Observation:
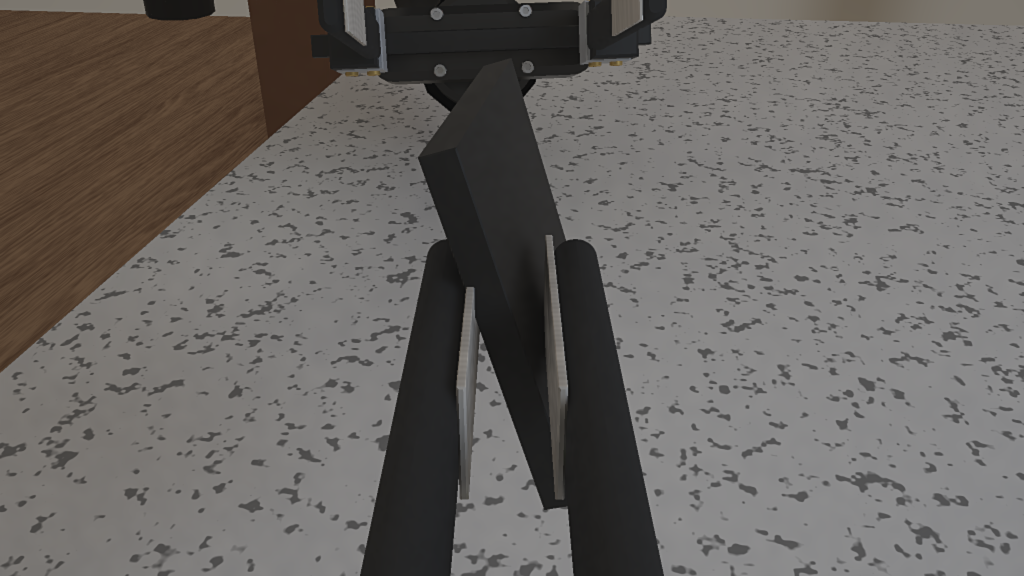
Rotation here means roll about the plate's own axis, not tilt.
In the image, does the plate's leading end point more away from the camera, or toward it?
away
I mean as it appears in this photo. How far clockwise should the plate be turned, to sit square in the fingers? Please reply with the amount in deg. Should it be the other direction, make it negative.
17
